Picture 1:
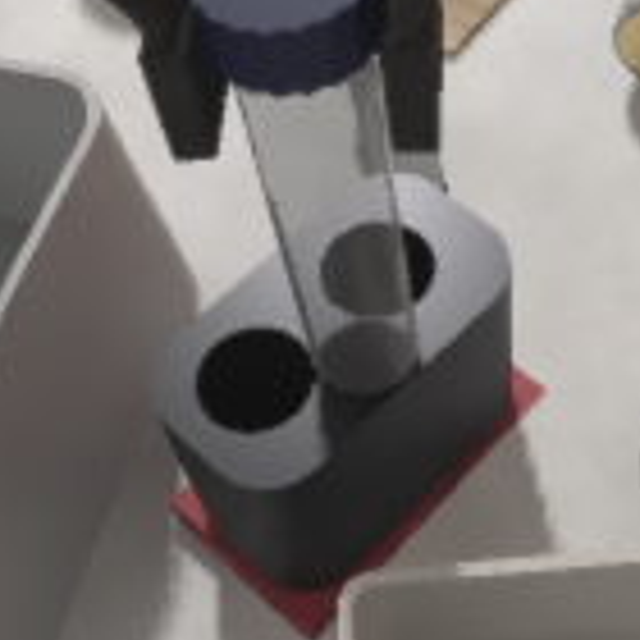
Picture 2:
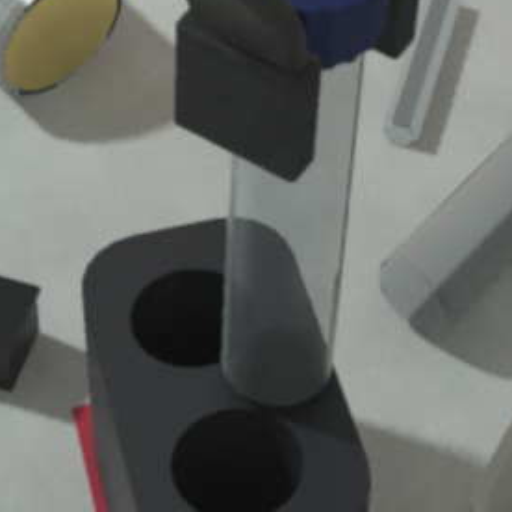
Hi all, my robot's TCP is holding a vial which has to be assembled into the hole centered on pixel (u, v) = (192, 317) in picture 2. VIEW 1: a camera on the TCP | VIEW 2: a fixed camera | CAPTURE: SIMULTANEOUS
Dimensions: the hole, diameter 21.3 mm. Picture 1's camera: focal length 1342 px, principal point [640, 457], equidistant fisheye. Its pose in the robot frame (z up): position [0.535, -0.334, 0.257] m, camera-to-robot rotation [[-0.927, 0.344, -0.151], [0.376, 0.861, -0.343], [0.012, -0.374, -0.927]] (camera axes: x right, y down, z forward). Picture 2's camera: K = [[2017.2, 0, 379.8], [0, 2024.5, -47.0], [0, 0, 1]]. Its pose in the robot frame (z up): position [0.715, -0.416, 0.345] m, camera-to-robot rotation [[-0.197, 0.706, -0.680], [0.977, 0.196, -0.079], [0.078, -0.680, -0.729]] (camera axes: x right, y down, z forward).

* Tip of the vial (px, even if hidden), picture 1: [365, 349]
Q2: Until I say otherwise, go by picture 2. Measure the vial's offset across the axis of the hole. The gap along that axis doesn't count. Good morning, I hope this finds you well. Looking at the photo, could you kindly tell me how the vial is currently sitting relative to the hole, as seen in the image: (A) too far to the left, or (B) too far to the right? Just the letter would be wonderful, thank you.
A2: B
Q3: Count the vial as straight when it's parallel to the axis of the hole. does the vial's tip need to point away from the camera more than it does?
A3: no
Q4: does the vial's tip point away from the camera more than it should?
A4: yes
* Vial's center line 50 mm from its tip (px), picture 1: [327, 178]
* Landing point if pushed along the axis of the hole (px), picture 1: [366, 353]
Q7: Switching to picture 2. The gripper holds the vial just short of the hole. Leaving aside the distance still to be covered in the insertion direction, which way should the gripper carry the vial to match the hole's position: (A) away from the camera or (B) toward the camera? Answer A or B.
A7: A
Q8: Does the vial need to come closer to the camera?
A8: No.
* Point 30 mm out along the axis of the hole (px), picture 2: [190, 198]
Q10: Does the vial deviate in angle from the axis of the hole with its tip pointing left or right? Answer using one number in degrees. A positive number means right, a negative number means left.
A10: -2
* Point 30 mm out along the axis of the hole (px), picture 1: [362, 163]
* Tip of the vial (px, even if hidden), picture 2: [277, 362]
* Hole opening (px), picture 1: [377, 268]
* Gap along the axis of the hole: 0.13 cm
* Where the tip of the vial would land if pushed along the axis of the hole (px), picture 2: [277, 366]
